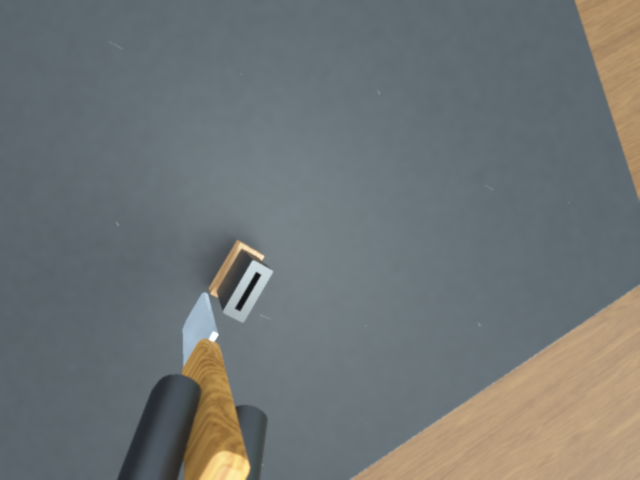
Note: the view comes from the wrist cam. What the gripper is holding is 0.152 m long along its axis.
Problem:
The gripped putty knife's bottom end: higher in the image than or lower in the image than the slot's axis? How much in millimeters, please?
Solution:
5.8 mm lower
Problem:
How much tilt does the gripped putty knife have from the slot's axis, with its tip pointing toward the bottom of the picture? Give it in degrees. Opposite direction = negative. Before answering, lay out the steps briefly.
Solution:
Tip at (194, 307)
50 mm back along its center line: (198, 338)
If it were straight, that would be at (198, 338)
The difference has a component of 0.0 px toward the bottom of the picture
At about 2.43 px/mm, that's 0.0 / 2.43 = 0.0 mm
Its back end leans asin(0.0 / 50) = 0° that way
Final answer: 0
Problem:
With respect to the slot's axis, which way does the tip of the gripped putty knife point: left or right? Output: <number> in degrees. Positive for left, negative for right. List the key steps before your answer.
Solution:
Tip at (194, 307)
50 mm back along its center line: (198, 338)
If it were straight, that would be at (198, 338)
The difference has a component of 0.0 px left
At about 2.59 px/mm, that's 0.0 / 2.59 = 0.0 mm
Its back end leans asin(0.0 / 50) = 0° that way
Final answer: 0
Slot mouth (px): (248, 291)
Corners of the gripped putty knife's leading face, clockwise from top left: (201, 293), (203, 294), (187, 321), (186, 320)
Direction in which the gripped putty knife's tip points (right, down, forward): [-0.27, -0.11, 0.96]
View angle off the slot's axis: 15°
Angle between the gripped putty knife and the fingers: 31°
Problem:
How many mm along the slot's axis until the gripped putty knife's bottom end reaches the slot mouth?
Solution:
Hard to tell when looking along the axis: roughly 0 to 10 mm. A side view would help.
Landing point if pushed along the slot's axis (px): (194, 306)
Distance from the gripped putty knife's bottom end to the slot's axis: 27.5 mm
